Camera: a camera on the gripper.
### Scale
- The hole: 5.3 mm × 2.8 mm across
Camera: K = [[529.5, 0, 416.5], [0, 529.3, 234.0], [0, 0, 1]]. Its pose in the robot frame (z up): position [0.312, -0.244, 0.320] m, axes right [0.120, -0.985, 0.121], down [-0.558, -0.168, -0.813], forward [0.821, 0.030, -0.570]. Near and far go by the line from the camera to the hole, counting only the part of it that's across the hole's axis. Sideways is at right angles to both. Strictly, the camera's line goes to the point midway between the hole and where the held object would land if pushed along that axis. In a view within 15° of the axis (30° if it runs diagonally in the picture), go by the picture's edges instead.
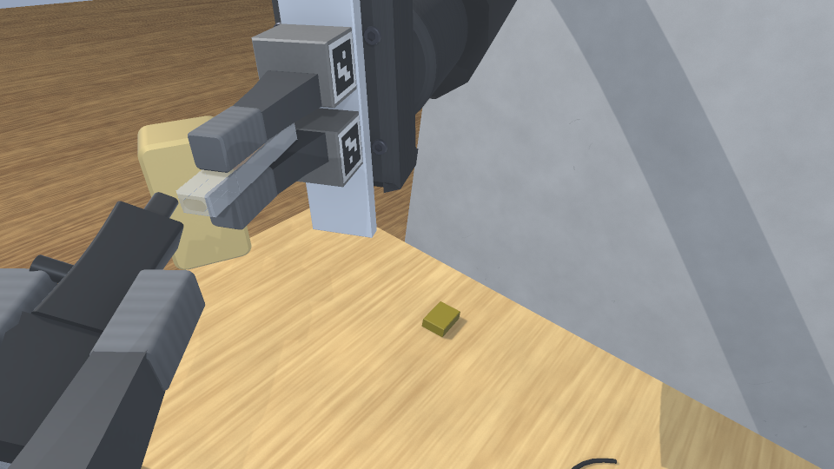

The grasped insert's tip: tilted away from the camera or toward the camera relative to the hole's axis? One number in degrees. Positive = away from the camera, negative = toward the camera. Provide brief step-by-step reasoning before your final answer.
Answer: If it were straight, the grasped insert would be seen about 52° from end-on
It's seen about 43° from end-on
Its tail end leans 52 - 43 = 9° toward the camera, so its tip points away from the camera
Answer: 9

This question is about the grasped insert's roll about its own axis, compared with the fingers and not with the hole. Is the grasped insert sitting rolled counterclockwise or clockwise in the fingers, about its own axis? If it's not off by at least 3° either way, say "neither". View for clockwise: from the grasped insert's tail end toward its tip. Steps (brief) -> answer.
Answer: Across its tip, its midline runs from (154, 194) to (178, 203)
Square in the fingers, that would run from (154, 198) to (178, 198)
So it's rolled about 26° clockwise
Answer: Clockwise

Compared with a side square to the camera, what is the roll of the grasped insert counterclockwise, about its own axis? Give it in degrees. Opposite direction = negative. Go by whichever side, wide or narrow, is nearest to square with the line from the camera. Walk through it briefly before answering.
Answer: Across its tip, its midline runs from (154, 194) to (178, 203)
Square to the camera, that would run from (155, 192) to (177, 204)
So it's rolled about 14° counterclockwise
Answer: 14

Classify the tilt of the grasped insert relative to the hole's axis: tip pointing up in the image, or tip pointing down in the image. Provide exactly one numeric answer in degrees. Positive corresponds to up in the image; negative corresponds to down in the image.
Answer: 12

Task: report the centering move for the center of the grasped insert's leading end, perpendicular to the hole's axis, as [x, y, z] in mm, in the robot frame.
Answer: [-0.3, -3.0, -3.2]

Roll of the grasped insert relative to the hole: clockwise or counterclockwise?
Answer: Clockwise

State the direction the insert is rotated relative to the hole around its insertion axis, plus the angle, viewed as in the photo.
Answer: clockwise, 29°

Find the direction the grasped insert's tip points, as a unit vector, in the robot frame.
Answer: [0.99, 0.12, 0.07]

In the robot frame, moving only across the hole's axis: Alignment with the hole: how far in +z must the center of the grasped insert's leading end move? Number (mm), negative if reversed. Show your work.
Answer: Move down in the image ≈ 4.4 mm, along [-0.07, -0.72, -0.70]
Move away from the camera ≈ 0.2 mm, along [0.15, 0.68, -0.72]
z: 4.4 × -0.7 + 0.2 × -0.72 = -3.2 mm
Answer: -3.2

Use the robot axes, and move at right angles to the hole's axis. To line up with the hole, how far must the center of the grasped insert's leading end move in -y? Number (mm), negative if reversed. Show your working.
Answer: Move down in the image ≈ 4.4 mm, along [-0.07, -0.72, -0.70]
Move away from the camera ≈ 0.2 mm, along [0.15, 0.68, -0.72]
y: 4.4 × -0.72 + 0.2 × 0.68 = -3.0 mm
Answer: 3.0

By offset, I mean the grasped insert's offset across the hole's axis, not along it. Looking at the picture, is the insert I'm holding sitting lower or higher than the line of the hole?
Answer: higher
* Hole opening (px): (194, 205)
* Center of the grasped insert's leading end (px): (166, 198)
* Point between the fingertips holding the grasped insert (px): (104, 287)
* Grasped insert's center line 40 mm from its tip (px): (53, 369)
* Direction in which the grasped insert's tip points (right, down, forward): [0.01, -0.63, 0.78]
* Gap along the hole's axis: 3.9 mm
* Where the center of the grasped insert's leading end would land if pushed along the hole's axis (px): (179, 188)
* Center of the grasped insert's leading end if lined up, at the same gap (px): (183, 215)
